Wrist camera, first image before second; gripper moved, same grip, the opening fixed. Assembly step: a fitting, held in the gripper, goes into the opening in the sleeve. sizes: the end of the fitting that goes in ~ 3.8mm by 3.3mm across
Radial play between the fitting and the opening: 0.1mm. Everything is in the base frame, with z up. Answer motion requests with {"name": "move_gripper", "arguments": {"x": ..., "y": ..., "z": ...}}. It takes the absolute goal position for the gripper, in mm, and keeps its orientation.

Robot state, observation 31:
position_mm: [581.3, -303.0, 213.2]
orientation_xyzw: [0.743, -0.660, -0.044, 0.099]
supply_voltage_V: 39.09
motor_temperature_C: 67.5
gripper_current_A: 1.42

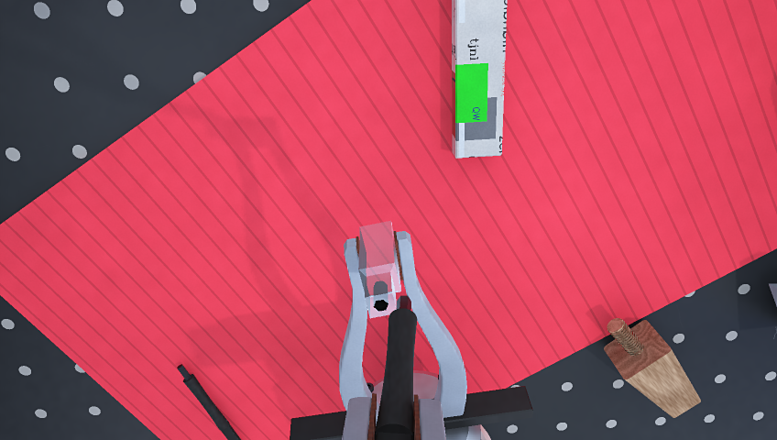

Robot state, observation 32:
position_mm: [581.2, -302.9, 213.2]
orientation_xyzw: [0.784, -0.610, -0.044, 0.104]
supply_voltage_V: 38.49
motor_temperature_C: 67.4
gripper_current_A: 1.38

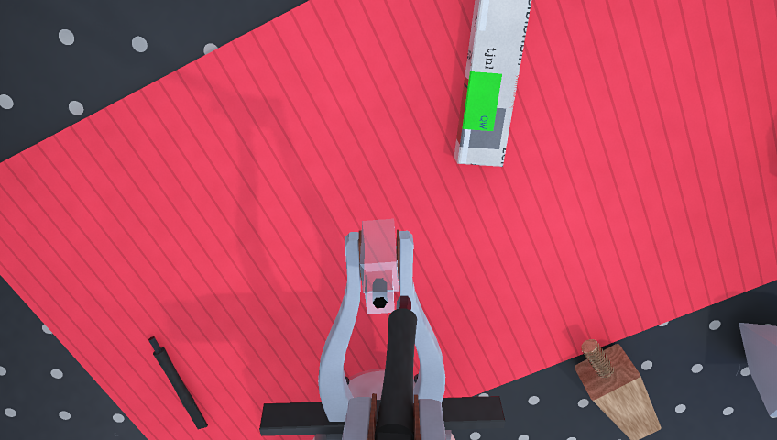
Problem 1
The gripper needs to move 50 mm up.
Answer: {"name": "move_gripper", "arguments": {"x": 581.2, "y": -302.9, "z": 263.2}}
